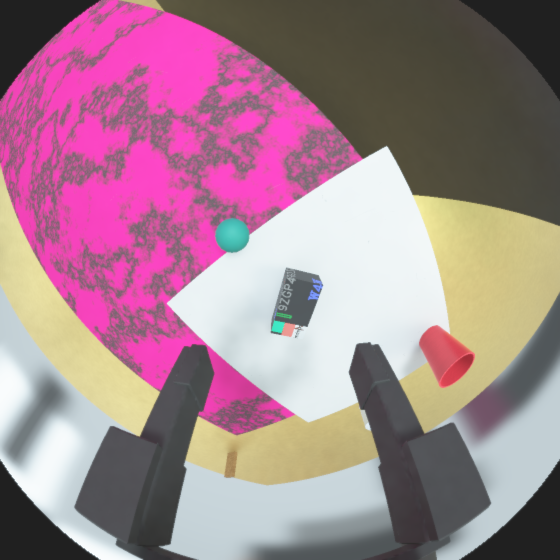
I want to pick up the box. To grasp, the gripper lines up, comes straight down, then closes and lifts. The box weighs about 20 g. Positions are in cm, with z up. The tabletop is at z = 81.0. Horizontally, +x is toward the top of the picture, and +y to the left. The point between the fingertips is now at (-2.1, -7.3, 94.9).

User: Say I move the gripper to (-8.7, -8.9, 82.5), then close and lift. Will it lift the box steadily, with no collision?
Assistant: Yes

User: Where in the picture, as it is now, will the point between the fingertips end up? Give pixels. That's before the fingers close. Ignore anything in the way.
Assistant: (293, 327)

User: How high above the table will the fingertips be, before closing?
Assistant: 1.5 cm
